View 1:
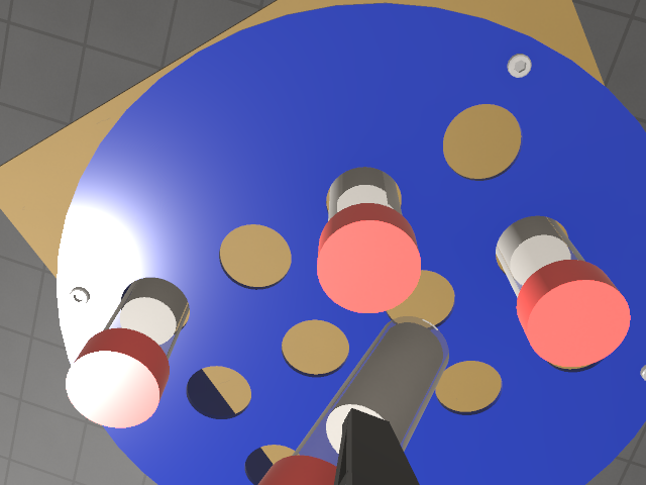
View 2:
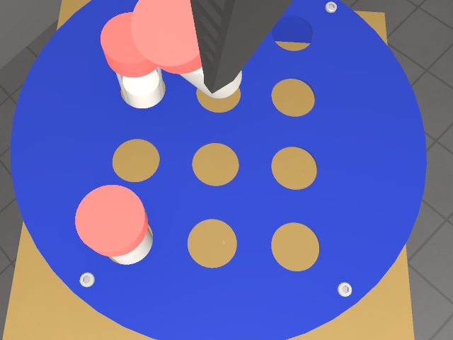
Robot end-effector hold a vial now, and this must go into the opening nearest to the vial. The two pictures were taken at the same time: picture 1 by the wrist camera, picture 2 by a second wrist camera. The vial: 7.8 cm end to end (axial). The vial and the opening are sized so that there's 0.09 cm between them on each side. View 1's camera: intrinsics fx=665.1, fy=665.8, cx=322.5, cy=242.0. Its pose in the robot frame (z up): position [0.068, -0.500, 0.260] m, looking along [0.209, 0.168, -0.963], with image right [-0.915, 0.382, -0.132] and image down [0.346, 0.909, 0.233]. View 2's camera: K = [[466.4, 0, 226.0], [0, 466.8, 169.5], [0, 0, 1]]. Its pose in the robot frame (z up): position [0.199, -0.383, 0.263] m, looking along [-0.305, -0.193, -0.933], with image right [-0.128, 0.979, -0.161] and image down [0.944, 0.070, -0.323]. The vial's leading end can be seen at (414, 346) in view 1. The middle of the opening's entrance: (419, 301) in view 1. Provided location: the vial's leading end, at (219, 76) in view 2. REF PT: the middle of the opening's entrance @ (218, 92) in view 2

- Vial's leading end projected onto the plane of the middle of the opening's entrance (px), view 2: (217, 99)
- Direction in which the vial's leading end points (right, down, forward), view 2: [0.17, 0.00, 0.99]
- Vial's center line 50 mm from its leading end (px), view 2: (193, 48)
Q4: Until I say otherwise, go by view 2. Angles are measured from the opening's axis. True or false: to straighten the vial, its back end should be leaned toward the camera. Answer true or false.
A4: false
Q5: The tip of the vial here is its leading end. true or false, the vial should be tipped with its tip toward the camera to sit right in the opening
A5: true
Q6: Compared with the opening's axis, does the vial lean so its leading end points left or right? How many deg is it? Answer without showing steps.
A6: Right, 11°
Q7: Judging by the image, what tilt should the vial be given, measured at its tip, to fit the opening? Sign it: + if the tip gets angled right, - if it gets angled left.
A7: -11°
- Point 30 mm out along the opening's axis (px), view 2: (221, 60)
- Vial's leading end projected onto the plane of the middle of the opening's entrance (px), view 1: (407, 306)
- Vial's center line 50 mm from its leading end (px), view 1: (349, 455)
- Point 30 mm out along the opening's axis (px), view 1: (430, 355)
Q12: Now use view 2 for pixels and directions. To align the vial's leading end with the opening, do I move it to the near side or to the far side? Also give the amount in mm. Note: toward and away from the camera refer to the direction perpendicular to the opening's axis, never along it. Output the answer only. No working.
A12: Far side, 4 mm
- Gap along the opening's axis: 23 mm
